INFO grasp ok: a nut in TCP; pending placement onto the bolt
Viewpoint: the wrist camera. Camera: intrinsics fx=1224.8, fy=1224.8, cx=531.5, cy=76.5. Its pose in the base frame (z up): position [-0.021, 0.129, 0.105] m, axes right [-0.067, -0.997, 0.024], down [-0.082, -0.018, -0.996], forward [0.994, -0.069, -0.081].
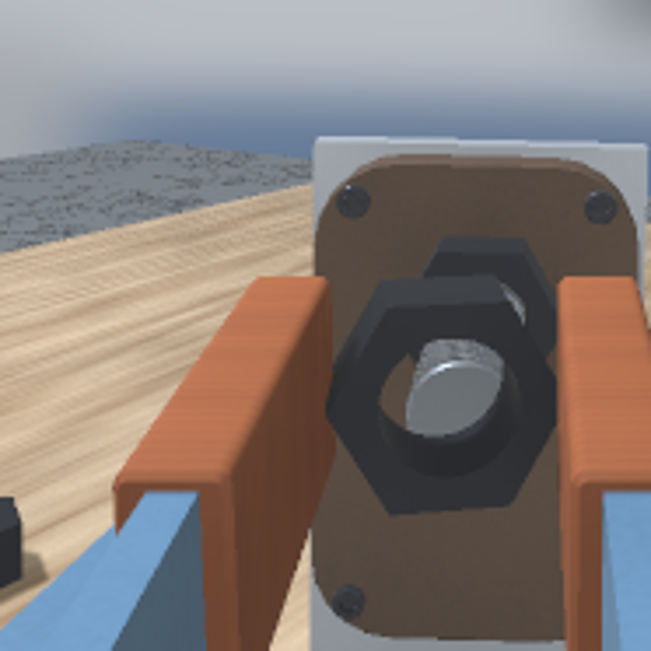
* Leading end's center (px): [438, 372]
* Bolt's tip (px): [462, 417]
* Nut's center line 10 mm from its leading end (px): [449, 407]
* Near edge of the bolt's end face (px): [474, 363]
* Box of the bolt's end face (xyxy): [406, 362, 518, 471]
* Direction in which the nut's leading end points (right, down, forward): [-0.18, -0.09, 0.98]
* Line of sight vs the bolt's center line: 20 deg
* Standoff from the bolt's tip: 3.6 mm
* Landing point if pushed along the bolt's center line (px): [441, 360]
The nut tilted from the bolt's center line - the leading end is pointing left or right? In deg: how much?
11 deg left
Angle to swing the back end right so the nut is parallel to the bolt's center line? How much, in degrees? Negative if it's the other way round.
-11
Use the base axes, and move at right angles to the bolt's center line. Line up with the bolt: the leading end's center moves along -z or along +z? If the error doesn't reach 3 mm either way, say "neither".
-z
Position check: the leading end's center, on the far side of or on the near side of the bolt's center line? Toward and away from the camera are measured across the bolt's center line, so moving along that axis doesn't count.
Near side
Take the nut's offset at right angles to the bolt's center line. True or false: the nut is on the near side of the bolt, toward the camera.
True
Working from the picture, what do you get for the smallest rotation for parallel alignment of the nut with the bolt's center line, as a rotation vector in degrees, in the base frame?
[0, 0, -11]
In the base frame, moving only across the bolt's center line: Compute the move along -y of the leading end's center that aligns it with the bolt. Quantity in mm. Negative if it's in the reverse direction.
2.3
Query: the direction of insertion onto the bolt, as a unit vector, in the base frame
[1.00, -0.07, 0.00]
